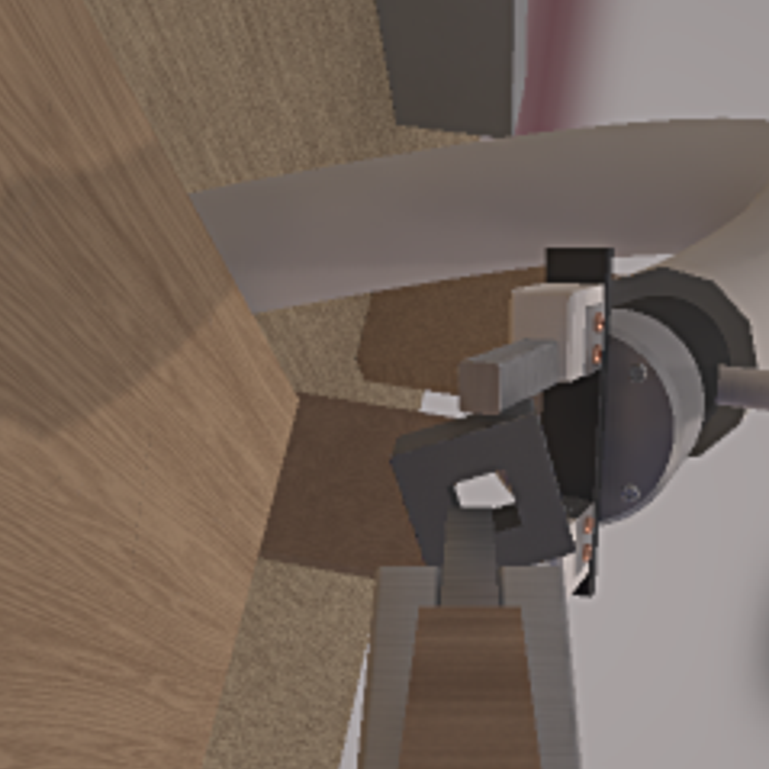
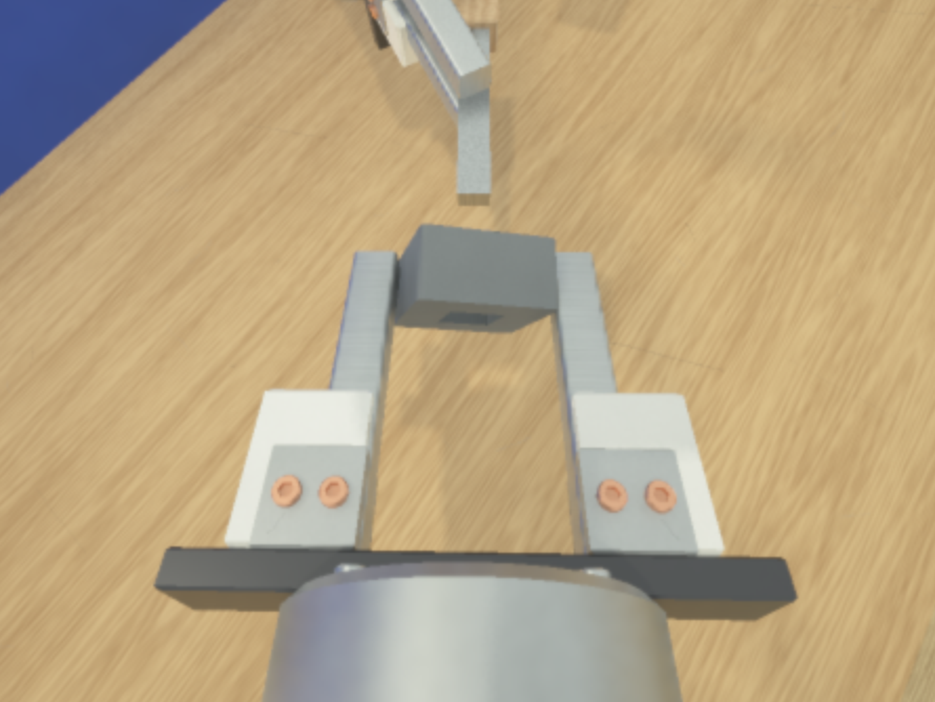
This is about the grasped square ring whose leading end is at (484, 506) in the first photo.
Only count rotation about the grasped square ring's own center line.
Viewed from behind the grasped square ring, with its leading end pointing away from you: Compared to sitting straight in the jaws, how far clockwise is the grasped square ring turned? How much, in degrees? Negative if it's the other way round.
+17
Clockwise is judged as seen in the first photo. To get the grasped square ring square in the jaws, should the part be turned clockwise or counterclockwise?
Clockwise
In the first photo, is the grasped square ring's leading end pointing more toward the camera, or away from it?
Toward
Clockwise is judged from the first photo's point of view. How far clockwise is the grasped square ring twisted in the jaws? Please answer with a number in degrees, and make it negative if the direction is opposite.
-17
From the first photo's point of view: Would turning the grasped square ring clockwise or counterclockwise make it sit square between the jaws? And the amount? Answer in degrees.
Clockwise, 17°
